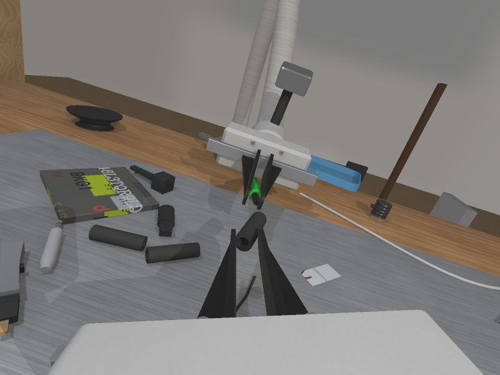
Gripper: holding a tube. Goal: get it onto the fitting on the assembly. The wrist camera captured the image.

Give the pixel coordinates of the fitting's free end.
(256, 202)
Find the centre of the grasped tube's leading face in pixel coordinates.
(258, 218)
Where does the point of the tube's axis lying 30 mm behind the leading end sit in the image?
(247, 235)
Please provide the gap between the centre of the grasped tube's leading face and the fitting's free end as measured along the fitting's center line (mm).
23.7 mm
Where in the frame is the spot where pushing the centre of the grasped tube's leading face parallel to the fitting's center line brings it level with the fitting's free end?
(256, 207)
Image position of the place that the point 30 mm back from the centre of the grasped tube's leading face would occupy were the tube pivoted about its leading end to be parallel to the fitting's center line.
(262, 237)
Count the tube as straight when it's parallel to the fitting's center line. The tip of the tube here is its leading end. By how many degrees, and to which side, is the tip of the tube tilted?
18° to the right
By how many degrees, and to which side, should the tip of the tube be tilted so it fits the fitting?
18° to the left
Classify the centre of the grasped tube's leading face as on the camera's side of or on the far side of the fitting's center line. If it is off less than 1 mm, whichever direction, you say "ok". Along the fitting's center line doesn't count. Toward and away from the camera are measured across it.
Far side
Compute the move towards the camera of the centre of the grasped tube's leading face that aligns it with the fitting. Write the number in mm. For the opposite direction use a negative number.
4.0
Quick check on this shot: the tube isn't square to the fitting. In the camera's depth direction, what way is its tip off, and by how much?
Away from the camera, 6°
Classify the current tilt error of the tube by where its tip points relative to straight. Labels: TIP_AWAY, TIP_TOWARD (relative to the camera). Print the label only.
TIP_AWAY
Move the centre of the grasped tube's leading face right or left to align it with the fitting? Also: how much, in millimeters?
Right, 0.8 mm
